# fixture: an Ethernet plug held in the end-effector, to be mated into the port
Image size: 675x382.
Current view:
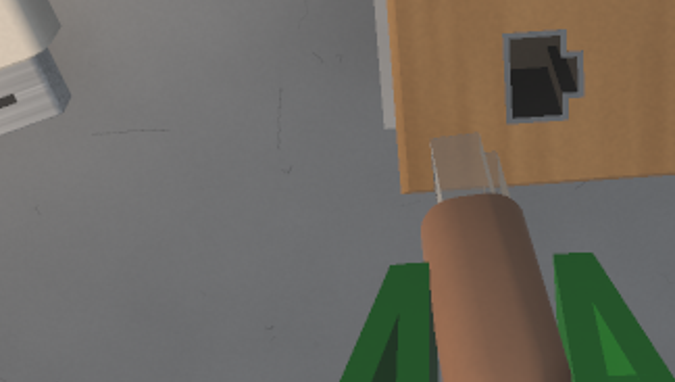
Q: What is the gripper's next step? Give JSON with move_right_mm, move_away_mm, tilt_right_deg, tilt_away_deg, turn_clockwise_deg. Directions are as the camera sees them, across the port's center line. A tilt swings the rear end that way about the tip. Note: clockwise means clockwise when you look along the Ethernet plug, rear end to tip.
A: {"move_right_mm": 13.0, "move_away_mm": -9.3, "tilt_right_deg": -3, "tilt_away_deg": -5, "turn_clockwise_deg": 2}
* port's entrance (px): (536, 77)
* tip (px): (457, 171)
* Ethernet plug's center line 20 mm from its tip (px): (479, 268)
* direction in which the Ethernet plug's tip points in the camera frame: [-0.08, -0.36, 0.93]
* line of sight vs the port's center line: 27.3°
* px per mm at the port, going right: 7.4
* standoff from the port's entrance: 4.1 mm
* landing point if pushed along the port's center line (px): (455, 155)
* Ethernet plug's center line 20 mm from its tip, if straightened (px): (469, 258)
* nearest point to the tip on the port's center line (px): (540, 91)
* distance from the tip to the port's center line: 16.0 mm
